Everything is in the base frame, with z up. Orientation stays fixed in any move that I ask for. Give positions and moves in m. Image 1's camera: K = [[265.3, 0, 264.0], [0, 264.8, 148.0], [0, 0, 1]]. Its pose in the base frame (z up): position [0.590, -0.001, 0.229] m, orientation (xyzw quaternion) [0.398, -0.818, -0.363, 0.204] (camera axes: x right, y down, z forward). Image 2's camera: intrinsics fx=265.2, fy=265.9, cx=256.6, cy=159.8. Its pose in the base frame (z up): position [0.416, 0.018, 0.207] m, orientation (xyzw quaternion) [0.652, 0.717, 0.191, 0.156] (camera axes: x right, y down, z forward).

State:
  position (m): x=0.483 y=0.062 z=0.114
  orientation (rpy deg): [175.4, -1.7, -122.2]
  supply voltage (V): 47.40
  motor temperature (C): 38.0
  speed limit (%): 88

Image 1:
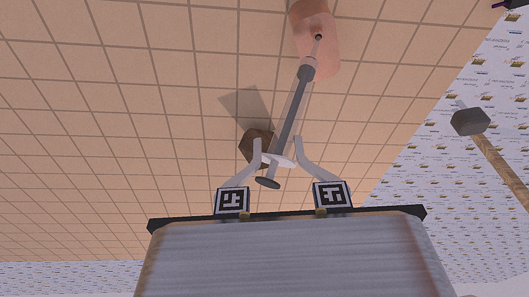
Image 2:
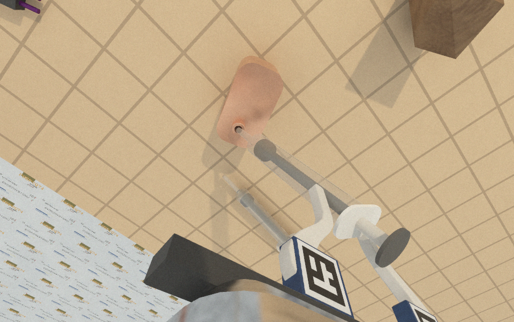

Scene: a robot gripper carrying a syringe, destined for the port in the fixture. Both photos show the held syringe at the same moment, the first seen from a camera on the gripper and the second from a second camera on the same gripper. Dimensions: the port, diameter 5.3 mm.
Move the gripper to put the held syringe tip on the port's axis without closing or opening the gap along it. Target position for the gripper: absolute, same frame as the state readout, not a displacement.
x=0.483 y=0.062 z=0.114
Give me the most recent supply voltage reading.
47.40 V
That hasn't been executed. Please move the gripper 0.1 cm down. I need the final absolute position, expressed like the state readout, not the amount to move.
x=0.483 y=0.062 z=0.113
